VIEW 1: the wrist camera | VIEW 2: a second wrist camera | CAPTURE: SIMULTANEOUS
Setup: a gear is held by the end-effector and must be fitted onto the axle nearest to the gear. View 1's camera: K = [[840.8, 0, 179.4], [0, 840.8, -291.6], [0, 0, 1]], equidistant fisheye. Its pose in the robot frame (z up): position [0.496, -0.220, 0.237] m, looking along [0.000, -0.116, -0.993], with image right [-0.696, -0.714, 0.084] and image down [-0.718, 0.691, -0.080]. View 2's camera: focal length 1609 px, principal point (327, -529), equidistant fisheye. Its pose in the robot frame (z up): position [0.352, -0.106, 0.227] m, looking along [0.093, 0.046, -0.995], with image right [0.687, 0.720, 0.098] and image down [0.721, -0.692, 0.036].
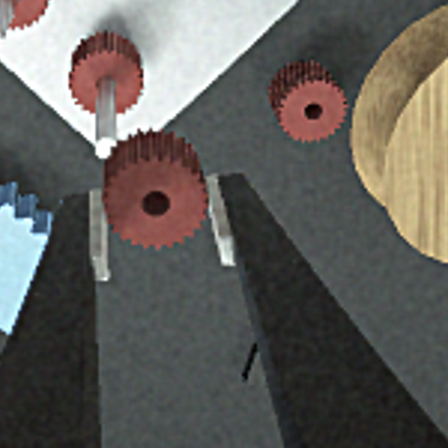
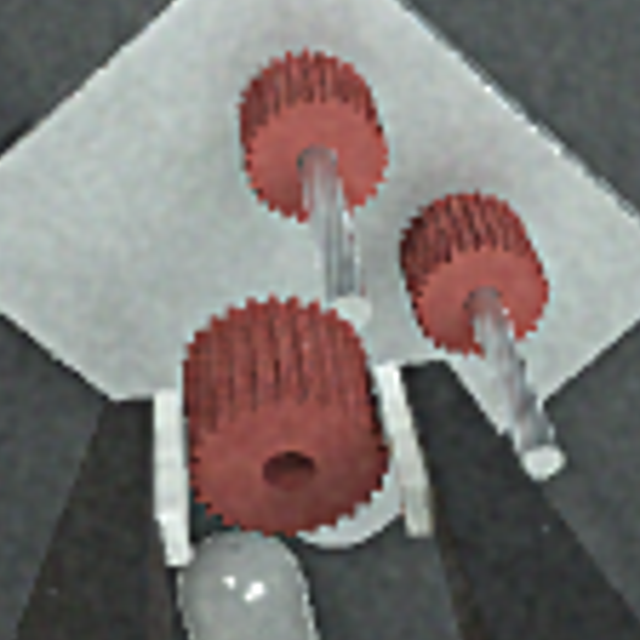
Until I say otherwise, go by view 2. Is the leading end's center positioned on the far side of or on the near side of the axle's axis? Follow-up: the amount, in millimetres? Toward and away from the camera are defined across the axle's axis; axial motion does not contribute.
near side, 1.6 mm

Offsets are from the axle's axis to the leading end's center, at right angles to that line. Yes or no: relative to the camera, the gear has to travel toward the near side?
No

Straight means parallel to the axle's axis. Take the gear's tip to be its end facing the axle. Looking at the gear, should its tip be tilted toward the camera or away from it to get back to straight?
away

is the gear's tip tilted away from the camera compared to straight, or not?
no
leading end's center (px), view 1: (152, 171)
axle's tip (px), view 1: (106, 148)
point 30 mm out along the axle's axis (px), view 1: (106, 214)
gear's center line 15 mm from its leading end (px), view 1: (155, 199)
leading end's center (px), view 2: (274, 366)
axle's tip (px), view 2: (349, 313)
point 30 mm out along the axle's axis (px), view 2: (383, 466)
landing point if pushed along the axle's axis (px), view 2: (267, 314)
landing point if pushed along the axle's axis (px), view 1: (149, 149)
